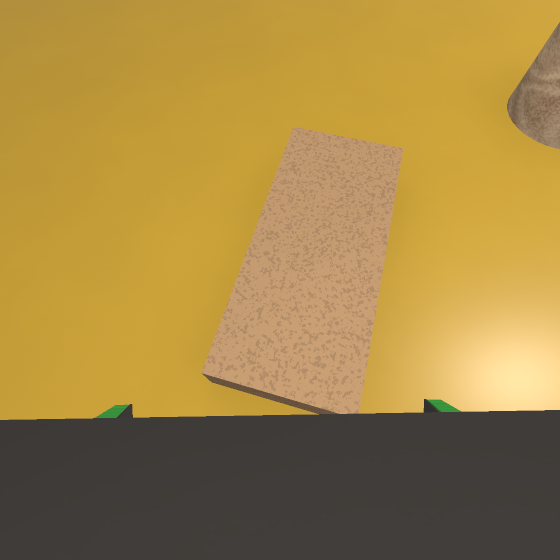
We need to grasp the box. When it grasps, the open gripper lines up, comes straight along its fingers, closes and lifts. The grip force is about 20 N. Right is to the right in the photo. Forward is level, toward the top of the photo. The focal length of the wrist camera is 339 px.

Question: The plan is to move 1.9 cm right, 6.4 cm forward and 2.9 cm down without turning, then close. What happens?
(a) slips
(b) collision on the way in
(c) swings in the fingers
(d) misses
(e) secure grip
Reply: e

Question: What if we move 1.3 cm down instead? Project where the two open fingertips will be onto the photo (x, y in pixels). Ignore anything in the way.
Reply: (146, 414) and (410, 409)
